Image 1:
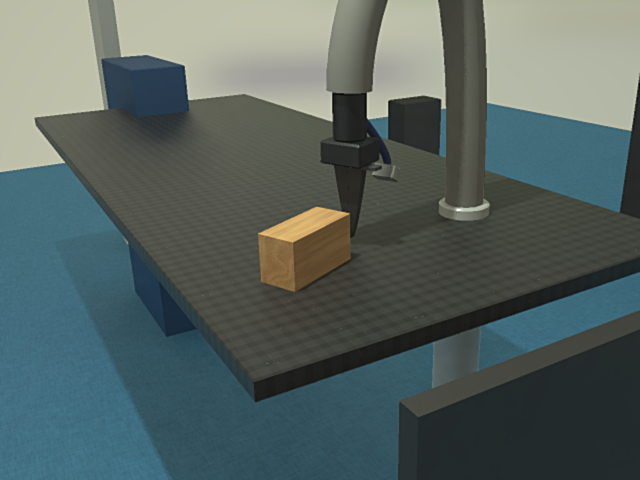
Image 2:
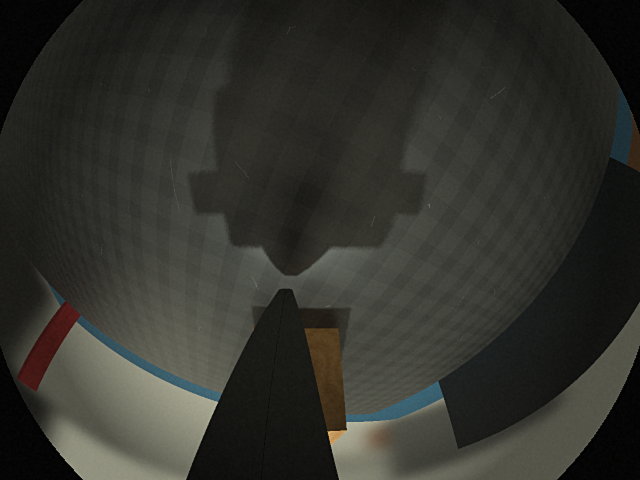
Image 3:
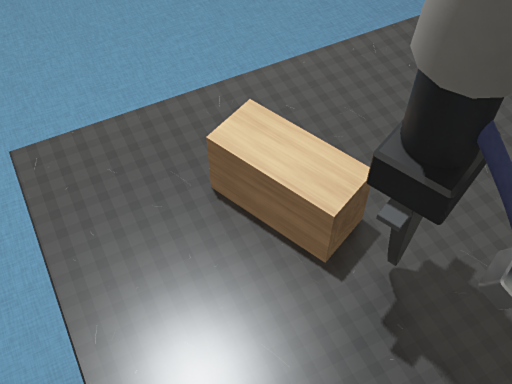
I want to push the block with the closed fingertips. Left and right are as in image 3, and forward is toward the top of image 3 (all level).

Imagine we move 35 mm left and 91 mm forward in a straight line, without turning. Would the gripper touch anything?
Yes
